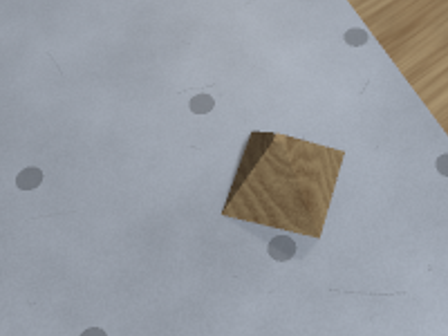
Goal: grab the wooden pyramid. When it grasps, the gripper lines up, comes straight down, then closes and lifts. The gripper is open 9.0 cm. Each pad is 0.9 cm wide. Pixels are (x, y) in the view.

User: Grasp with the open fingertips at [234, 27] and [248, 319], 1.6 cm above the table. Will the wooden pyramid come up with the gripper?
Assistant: No.
